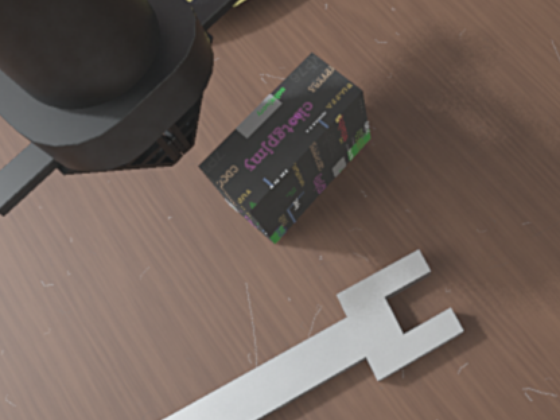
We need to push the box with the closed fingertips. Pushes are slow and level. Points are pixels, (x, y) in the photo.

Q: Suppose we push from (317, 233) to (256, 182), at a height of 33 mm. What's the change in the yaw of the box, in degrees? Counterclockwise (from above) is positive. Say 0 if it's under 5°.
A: -22
